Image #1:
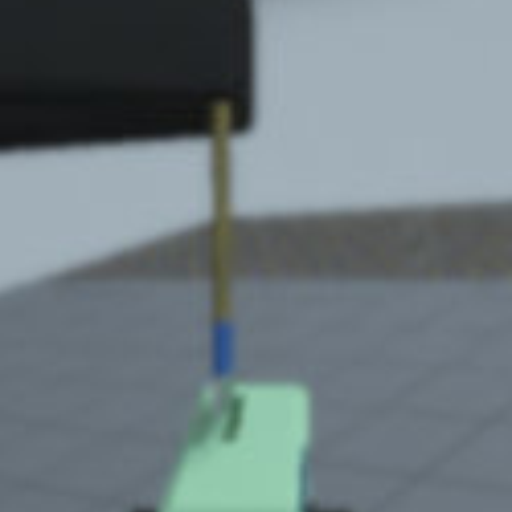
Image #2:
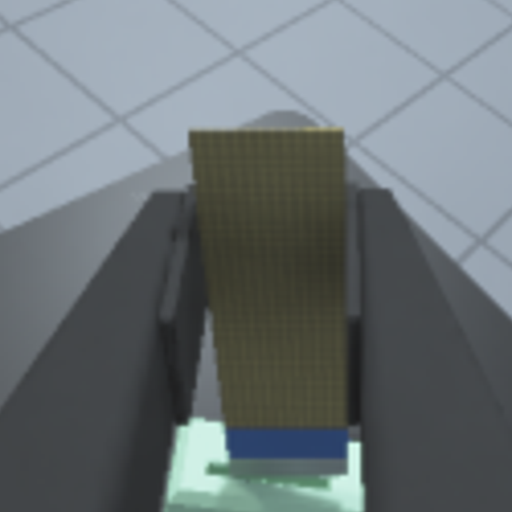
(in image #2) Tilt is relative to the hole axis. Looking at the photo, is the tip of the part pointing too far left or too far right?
It's pointing too far right.

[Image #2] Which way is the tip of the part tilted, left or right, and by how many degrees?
Right, 13 degrees

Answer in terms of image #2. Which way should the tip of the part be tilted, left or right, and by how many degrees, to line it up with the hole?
Left, 13 degrees

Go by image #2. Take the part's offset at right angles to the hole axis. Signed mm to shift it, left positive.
3 mm

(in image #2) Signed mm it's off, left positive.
-3 mm
